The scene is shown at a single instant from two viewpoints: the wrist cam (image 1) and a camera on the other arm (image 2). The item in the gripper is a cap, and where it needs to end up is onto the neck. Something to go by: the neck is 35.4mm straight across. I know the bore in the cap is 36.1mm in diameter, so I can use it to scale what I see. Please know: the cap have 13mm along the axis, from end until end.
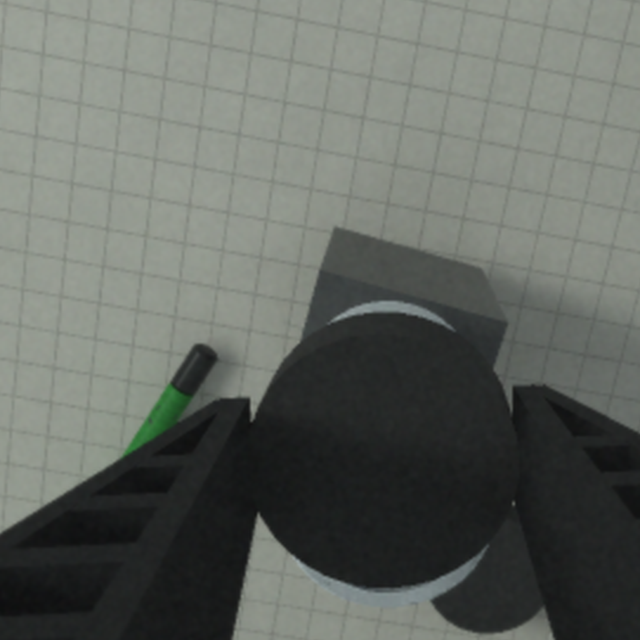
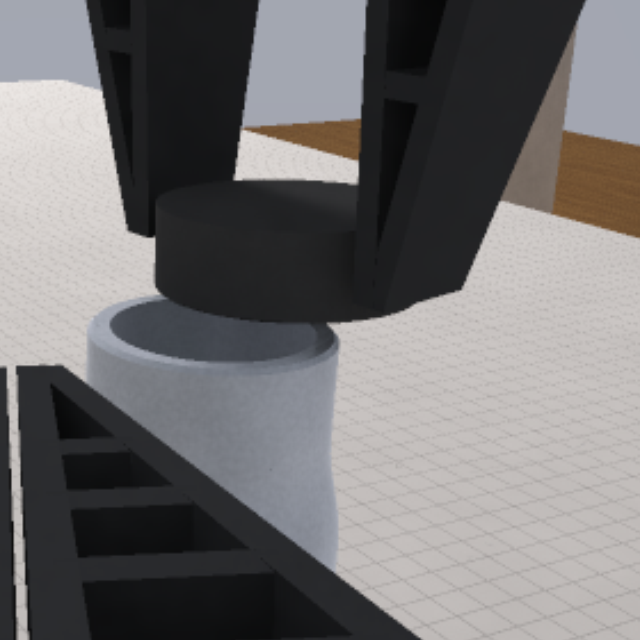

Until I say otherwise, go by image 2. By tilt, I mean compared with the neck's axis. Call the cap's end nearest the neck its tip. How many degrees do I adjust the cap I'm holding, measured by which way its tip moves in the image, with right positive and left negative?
-1.6°
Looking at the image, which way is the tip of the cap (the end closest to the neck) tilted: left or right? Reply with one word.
right
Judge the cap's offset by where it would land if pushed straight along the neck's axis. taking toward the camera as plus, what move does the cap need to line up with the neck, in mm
+11.2 mm
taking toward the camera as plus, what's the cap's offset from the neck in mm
-11.2 mm
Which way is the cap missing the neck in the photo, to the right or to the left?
It's missing it to the right.
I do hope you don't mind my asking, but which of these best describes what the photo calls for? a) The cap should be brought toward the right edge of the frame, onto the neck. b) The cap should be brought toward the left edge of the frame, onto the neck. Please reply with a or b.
b
